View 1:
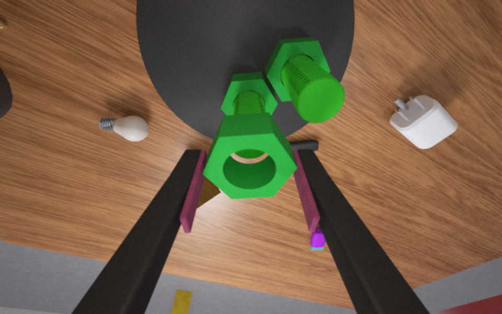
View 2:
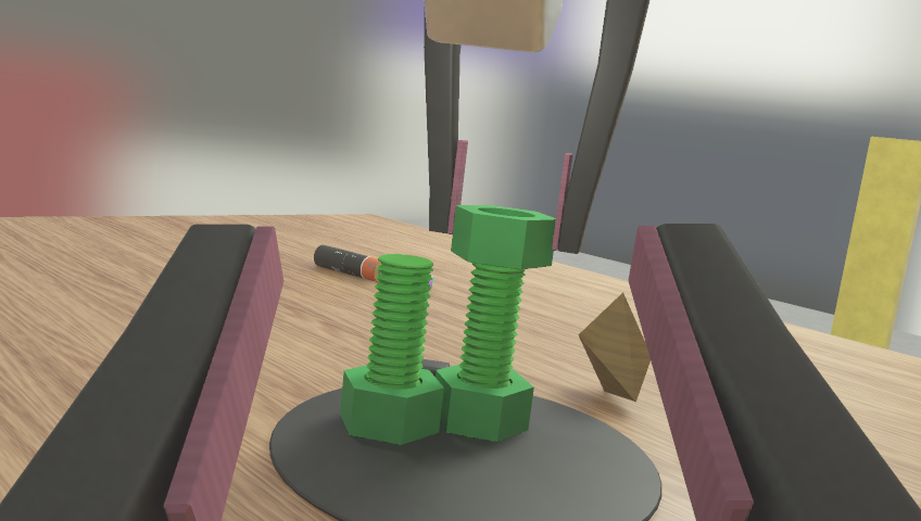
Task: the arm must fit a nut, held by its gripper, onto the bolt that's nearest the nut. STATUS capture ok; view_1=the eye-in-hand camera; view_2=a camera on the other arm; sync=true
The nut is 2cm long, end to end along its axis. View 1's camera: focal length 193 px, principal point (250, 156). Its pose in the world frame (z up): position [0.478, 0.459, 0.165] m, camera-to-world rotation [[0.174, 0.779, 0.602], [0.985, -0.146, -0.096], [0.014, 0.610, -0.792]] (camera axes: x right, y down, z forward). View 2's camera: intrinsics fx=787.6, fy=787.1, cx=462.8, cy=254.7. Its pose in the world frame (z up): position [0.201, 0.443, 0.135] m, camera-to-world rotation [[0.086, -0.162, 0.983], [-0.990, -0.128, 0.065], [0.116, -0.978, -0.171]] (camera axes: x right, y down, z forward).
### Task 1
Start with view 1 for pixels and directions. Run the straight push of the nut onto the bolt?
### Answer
Yes. It's lined up and straight, so slide it straight on.
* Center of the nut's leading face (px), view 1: (249, 146)
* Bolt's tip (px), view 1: (249, 143)
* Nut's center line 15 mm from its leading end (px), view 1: (249, 163)
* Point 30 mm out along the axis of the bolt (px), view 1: (250, 181)
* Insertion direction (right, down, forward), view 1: [-0.01, -0.61, 0.79]
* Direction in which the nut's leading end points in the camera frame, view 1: [-0.01, -0.61, 0.79]
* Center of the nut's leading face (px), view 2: (500, 258)
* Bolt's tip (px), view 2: (499, 264)
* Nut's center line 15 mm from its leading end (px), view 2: (504, 224)
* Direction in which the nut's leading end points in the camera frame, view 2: [-0.11, 0.98, 0.17]
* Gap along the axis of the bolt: 2.3 mm
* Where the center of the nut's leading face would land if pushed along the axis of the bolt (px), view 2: (499, 264)
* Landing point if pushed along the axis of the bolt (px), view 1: (249, 143)
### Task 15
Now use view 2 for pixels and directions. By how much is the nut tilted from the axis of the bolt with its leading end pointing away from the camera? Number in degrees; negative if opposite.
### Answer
0
